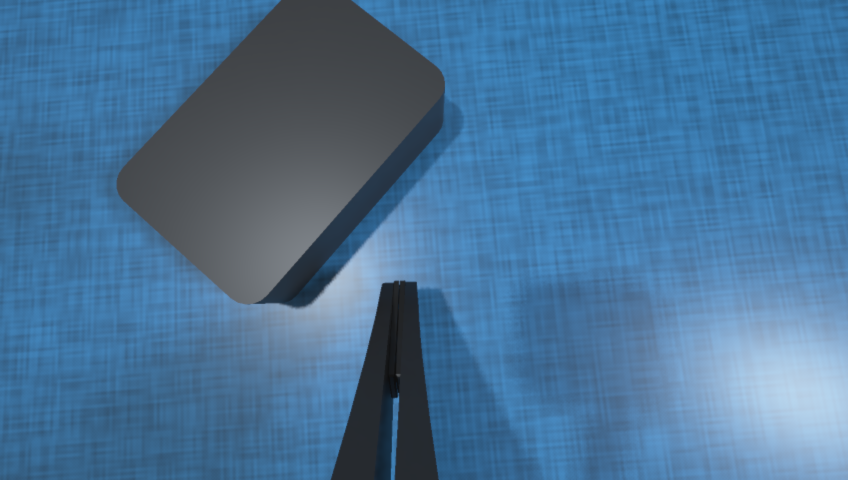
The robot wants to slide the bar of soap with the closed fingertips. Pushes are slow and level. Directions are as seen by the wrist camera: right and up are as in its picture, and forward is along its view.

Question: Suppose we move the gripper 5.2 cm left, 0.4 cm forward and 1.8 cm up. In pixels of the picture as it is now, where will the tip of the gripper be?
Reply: (234, 230)

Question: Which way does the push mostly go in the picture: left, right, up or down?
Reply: left

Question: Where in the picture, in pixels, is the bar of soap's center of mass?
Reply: (295, 147)

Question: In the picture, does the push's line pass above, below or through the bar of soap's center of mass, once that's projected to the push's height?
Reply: Below it

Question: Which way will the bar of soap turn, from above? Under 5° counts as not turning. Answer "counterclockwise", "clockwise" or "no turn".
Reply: clockwise
